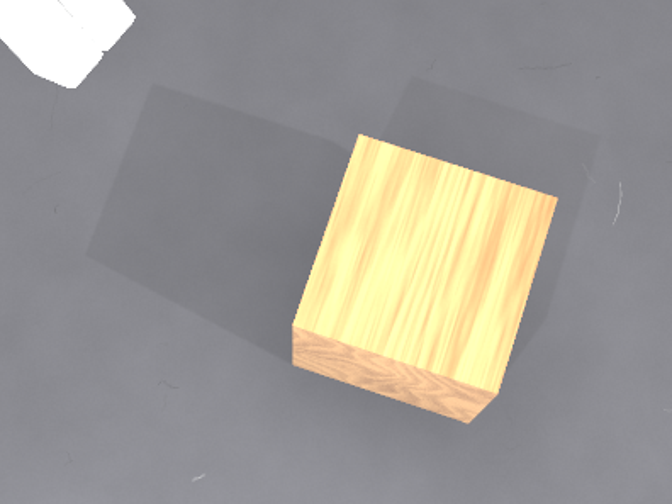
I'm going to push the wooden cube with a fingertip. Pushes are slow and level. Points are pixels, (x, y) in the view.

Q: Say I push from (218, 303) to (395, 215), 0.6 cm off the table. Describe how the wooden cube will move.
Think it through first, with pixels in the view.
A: In the view, it goes mostly right.
The center of mass is at (416, 286). Projected to the push's height, it's at (409, 304).
The push's line passes above the center of mass.
Pushing right, above the center of mass, turns it clockwise.
Answer: It slides, and turns clockwise by about 30° (seen from above).
